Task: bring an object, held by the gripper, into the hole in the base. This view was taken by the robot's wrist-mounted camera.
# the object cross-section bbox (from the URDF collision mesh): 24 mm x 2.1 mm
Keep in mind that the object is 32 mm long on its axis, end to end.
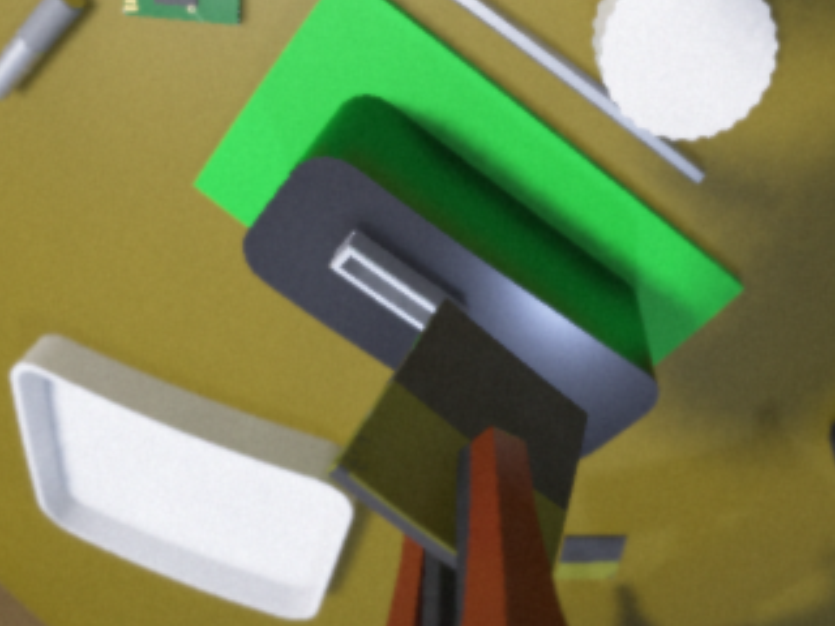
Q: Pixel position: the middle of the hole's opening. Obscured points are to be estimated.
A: (398, 298)
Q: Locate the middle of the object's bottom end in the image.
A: (514, 362)
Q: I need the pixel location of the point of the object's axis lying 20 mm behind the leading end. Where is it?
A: (472, 465)
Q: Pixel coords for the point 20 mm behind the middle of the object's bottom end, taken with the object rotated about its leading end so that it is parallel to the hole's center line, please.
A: (509, 484)
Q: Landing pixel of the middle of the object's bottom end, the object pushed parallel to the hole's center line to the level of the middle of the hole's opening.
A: (517, 210)
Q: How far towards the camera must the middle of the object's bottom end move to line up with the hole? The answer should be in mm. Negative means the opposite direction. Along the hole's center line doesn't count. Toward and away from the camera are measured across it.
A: -24
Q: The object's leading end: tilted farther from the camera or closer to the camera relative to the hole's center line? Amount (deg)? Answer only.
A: 5.2 degrees farther
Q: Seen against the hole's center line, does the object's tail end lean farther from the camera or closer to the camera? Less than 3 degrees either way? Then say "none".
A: closer
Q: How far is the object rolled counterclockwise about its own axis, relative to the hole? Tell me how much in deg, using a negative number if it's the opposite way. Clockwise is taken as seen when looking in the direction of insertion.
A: 1.4
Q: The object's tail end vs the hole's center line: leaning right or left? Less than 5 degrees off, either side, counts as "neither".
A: left
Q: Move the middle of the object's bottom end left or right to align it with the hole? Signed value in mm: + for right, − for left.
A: -19
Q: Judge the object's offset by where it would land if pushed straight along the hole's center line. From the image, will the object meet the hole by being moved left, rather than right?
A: Yes
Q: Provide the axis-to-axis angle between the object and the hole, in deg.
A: 13.0
